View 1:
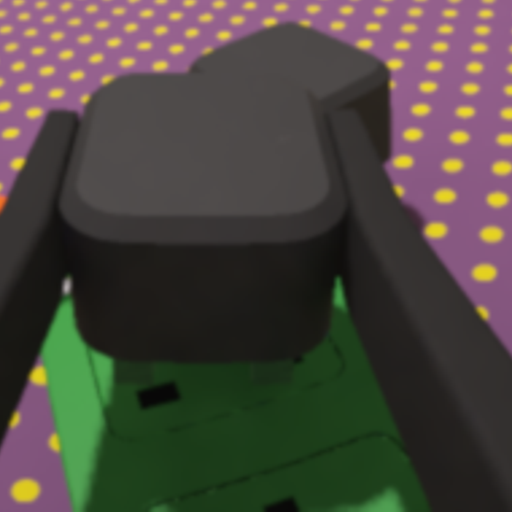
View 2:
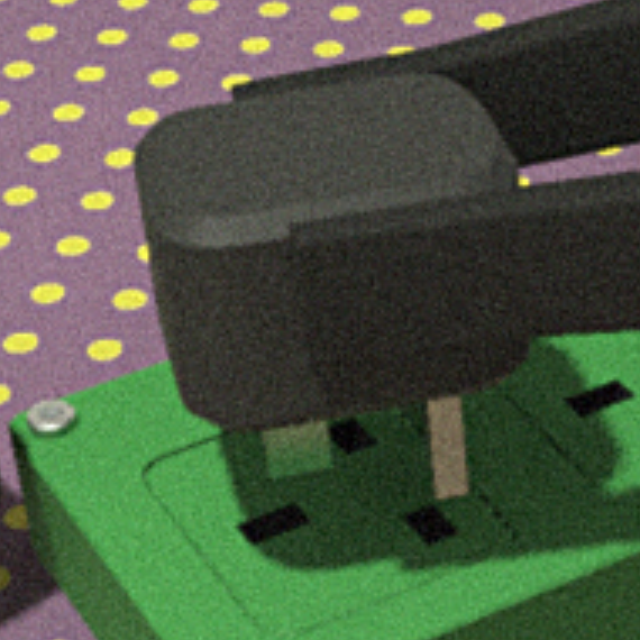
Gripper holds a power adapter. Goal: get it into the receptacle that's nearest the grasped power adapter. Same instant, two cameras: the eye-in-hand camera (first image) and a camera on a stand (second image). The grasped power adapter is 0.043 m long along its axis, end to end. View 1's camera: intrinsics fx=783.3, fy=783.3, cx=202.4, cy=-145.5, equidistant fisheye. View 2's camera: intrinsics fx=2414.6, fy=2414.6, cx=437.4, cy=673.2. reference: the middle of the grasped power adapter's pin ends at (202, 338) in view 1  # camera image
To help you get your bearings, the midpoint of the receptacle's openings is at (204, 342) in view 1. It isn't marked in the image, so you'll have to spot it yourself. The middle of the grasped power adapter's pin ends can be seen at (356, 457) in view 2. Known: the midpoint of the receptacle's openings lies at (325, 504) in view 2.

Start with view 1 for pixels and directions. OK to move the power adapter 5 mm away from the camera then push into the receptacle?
No. Swing the power adapter's back end 7.3° left, pivoting on its tip. Roll it 16.4° counterclockwise, as seen from its back end. Then make that move, and slide it straight in.
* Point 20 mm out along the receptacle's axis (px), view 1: (189, 265)
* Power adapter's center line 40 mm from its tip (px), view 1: (202, 153)
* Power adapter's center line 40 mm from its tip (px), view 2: (322, 168)
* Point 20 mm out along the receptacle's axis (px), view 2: (313, 378)
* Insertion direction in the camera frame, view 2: [0.04, 0.73, 0.68]
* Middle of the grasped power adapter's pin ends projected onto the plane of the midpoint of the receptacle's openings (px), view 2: (359, 495)
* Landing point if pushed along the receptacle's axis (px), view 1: (207, 360)
